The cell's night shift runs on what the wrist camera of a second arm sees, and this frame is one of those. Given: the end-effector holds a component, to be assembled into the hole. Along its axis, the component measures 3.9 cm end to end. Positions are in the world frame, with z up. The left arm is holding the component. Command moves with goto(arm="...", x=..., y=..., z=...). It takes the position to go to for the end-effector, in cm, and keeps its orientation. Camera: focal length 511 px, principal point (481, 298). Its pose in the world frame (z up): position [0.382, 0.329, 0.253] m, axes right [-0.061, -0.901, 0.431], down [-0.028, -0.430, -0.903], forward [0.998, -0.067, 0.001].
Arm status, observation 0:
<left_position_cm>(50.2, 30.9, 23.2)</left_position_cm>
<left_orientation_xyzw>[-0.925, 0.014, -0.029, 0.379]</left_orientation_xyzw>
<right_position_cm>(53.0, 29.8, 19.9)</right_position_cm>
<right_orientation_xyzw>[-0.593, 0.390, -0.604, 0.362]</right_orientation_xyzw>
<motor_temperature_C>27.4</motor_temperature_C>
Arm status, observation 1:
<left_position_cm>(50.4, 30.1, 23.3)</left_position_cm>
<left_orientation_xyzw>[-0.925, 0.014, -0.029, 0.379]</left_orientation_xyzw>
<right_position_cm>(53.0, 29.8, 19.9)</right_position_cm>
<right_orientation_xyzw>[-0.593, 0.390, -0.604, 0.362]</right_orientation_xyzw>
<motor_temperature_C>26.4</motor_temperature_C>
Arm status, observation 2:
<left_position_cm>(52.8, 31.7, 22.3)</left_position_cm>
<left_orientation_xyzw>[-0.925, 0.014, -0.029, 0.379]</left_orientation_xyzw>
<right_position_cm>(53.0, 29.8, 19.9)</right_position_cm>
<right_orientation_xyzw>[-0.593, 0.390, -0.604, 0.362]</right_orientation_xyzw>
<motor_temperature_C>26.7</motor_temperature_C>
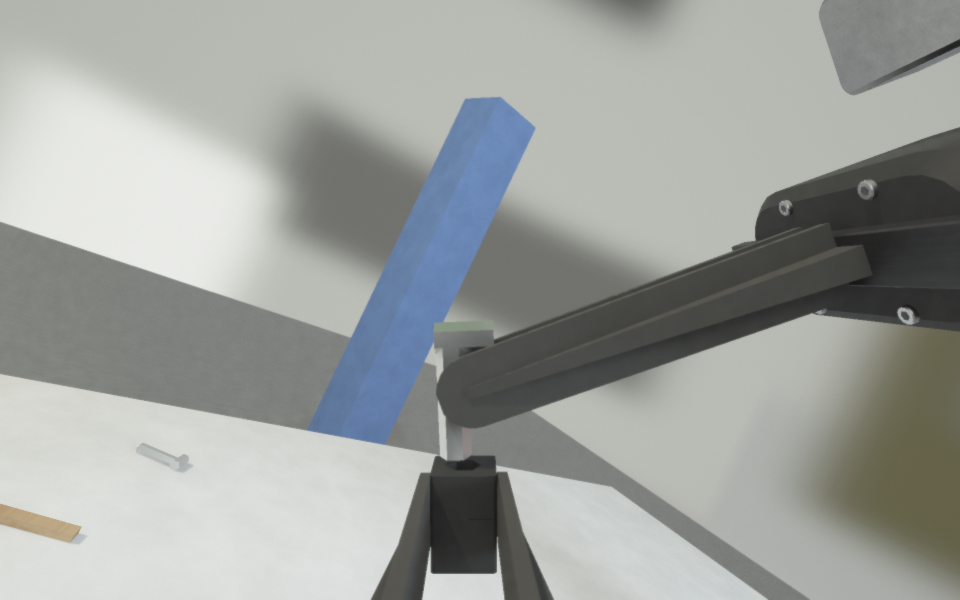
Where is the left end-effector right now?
(52.8, 31.7, 22.3)

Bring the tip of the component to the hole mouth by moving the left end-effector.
goto(arm="left", x=52.7, y=31.4, z=22.2)
